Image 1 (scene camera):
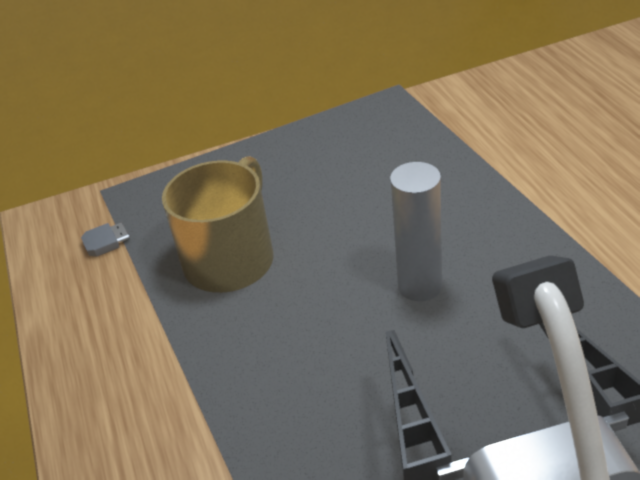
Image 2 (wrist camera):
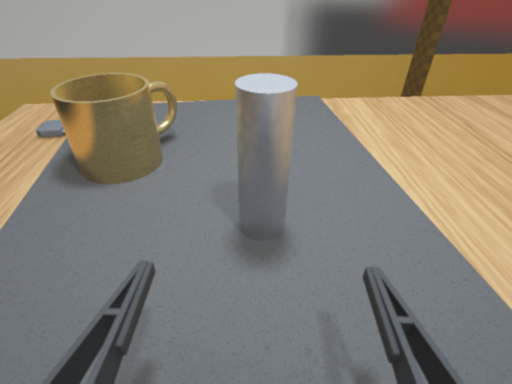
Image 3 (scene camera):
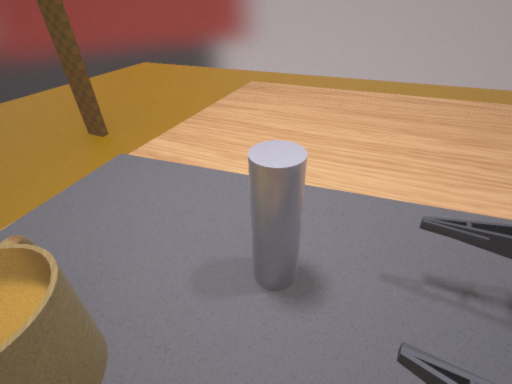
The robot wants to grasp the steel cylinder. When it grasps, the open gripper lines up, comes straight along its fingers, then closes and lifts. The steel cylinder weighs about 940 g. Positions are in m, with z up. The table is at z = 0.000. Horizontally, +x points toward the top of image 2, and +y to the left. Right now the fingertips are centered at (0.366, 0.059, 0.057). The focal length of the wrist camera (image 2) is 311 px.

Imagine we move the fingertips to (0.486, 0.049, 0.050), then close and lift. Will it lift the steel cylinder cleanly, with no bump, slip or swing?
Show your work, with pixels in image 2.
Open fingertips: (208, 151) and (331, 154)
Their height above the table: 0.050 m
Way in: clear.
The fingers overlap it by 0.047 m from their tips.
Width at the pads: 0.036 m
Once gripped, the pads press on it head-on.
Weight: about 940 g
Center of mass: (263, 164)
The pads can hold that.
Answer: Yes.
